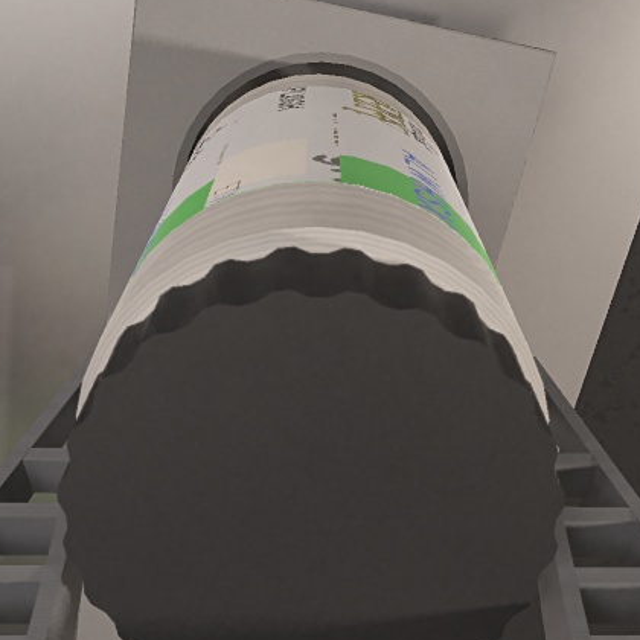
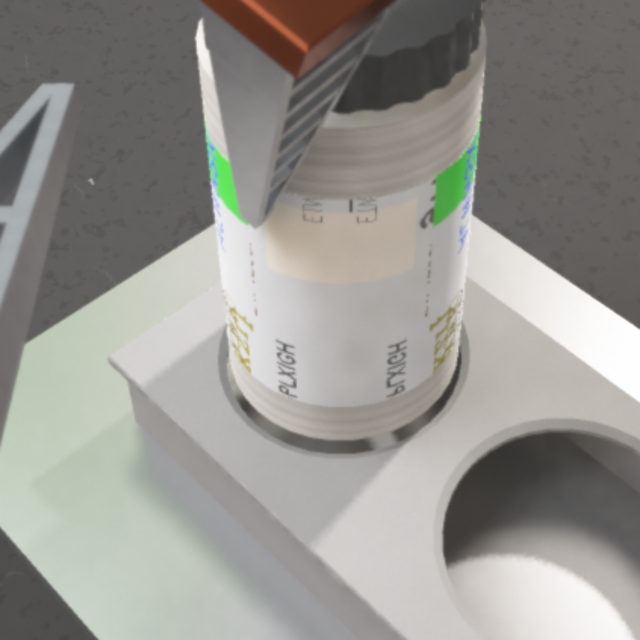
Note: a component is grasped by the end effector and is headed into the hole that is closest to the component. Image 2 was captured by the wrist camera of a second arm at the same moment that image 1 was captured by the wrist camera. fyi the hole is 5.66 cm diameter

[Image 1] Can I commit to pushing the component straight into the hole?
Yes. It's lined up and straight, so push it straight in.
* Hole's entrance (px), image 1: (321, 206)
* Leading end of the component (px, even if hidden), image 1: (318, 210)
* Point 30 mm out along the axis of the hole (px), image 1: (320, 256)
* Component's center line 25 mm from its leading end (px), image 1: (318, 251)
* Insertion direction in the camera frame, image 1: [-0.04, -0.45, 0.89]
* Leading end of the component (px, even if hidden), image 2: (345, 348)
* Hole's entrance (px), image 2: (345, 350)
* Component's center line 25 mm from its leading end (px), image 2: (344, 279)
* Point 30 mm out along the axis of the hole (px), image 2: (344, 266)
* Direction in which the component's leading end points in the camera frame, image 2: [-0.07, 0.75, 0.65]
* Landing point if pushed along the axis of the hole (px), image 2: (345, 352)
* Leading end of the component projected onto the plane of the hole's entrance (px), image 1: (318, 208)
